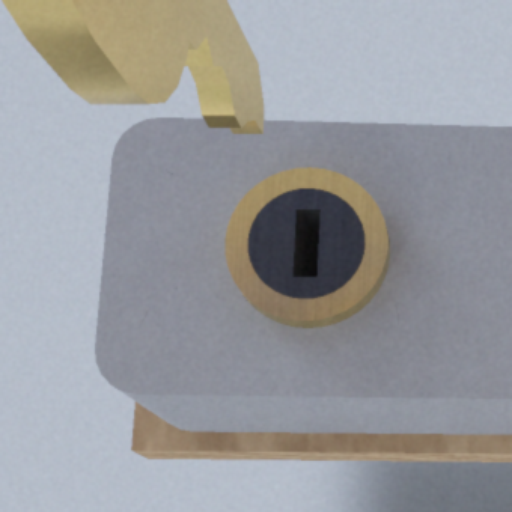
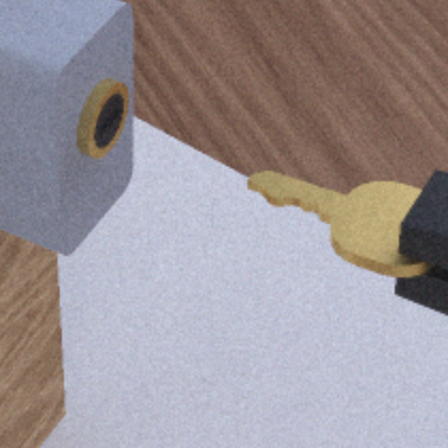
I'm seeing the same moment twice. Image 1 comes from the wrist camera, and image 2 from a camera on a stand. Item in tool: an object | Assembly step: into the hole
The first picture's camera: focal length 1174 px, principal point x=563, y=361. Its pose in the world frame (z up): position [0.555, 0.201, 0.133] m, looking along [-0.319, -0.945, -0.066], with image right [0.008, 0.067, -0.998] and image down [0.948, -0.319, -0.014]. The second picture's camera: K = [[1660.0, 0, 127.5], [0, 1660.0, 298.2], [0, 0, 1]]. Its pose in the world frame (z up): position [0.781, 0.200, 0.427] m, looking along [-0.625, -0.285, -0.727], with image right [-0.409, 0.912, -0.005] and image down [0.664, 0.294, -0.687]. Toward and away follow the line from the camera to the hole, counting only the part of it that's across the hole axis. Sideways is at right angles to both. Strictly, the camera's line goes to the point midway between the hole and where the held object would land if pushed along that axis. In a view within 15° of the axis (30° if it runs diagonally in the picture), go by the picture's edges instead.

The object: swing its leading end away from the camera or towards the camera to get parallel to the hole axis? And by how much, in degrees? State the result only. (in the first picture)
2° away

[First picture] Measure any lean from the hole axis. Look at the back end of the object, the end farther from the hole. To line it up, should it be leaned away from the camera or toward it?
Toward it

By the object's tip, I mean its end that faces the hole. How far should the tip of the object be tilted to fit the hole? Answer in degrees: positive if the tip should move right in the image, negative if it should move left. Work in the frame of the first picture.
-3°

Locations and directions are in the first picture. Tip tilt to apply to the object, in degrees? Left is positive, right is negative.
+3°

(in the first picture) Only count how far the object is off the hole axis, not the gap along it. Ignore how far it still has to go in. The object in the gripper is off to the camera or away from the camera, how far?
To the camera, 1.9 mm.

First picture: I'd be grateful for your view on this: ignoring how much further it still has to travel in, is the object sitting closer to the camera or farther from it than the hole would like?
closer

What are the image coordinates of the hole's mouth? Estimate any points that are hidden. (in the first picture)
x=306, y=243

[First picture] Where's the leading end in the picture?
x=248, y=121

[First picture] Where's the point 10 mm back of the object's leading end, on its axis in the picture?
x=219, y=70

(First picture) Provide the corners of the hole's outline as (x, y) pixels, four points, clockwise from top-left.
x=296, y=209, x=320, y=209, x=317, y=277, x=292, y=276

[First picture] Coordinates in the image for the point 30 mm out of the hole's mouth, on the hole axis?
x=263, y=147

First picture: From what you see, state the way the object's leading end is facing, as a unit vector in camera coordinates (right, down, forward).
[-0.02, 0.23, 0.97]

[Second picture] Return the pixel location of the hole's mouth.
x=109, y=120

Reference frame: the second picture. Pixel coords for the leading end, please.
x=249, y=181

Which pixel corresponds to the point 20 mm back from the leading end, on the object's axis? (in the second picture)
x=325, y=206

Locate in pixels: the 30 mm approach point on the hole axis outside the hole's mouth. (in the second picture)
x=215, y=160

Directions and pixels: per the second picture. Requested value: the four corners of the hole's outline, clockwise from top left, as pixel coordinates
x=118, y=106, x=118, y=115, x=100, y=135, x=99, y=126

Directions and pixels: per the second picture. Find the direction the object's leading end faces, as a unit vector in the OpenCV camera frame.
[-0.87, -0.32, 0.38]

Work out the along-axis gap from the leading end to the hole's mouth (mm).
40.4

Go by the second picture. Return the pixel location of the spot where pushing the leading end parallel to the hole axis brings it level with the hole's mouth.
x=105, y=127

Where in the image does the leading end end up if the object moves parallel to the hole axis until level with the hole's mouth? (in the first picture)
x=311, y=256

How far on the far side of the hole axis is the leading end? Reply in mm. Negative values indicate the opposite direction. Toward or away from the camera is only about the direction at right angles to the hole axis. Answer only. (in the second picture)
-0.8
